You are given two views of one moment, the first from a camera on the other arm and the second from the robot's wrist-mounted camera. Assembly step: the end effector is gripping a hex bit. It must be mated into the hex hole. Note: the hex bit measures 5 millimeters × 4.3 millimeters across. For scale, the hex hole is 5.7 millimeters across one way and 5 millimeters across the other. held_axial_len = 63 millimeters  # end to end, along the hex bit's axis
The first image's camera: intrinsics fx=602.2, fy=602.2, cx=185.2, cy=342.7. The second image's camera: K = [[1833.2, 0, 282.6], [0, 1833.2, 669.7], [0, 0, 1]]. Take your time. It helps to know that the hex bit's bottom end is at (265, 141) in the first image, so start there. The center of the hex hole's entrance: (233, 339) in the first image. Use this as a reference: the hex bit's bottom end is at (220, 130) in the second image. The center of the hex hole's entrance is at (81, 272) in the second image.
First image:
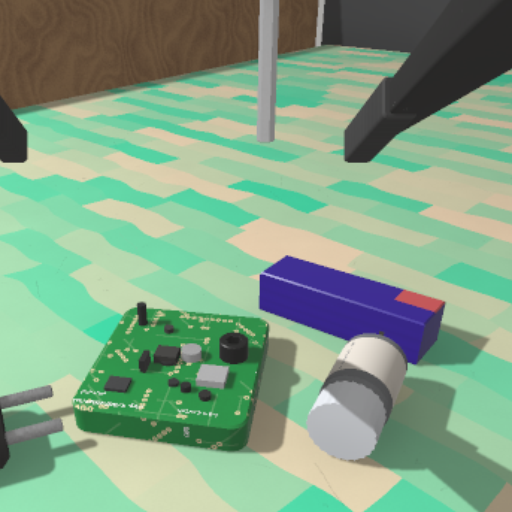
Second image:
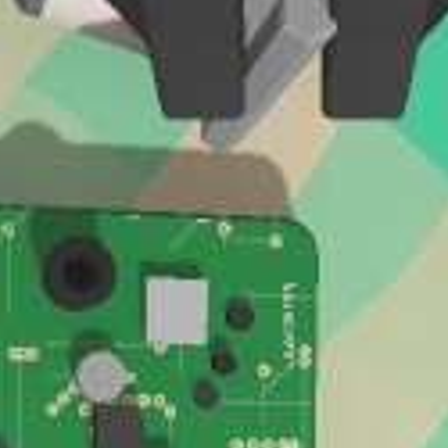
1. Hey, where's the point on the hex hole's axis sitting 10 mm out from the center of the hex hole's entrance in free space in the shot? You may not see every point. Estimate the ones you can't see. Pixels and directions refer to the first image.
(234, 315)
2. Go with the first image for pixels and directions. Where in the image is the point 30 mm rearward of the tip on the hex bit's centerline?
(268, 20)
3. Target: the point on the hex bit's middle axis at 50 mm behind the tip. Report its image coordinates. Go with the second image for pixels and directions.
(286, 43)
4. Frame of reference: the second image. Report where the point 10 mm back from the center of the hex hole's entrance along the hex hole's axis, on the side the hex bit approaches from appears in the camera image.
(91, 266)
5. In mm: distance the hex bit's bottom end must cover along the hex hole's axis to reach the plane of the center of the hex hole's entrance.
71 mm
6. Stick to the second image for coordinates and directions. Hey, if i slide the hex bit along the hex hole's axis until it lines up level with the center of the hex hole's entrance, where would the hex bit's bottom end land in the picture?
(116, 209)
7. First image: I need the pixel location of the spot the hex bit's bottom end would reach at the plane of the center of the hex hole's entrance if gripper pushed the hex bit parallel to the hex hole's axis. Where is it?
(257, 350)
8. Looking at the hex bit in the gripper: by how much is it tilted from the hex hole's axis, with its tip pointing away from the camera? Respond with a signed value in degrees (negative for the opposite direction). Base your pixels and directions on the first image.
-6
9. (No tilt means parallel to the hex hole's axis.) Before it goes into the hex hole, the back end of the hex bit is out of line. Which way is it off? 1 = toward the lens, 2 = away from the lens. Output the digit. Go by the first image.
2
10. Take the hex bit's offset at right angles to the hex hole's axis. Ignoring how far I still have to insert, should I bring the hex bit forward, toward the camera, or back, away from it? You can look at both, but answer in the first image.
I should bring it back.
